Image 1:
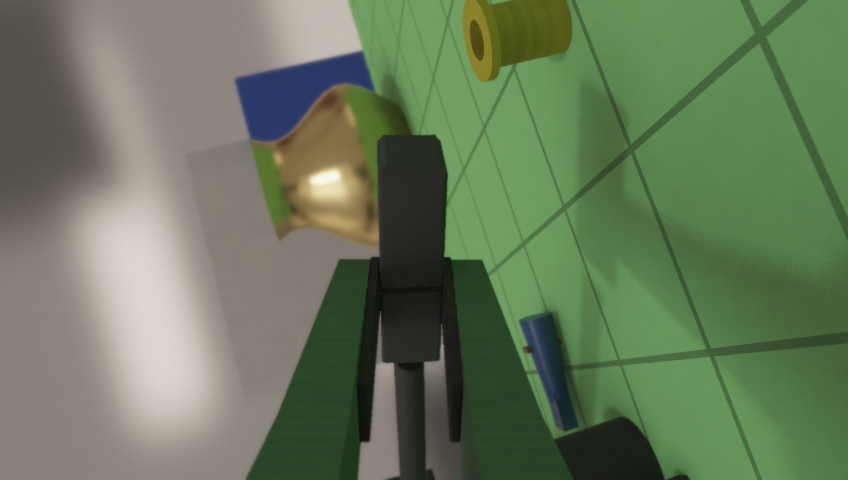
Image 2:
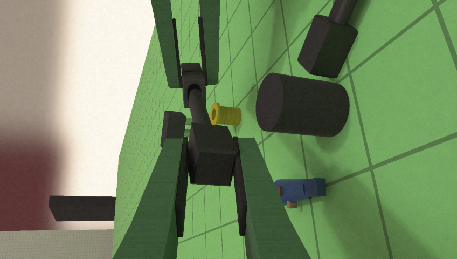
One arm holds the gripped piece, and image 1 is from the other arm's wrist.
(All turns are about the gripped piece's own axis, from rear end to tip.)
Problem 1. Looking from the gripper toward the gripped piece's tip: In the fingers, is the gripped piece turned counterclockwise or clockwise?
clockwise
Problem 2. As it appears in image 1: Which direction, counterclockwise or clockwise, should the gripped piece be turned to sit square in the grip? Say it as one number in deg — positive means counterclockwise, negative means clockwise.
-10
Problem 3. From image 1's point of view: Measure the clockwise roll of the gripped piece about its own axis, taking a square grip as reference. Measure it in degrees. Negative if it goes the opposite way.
-10
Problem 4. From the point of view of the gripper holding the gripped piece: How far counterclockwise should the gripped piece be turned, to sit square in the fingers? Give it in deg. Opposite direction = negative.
+10
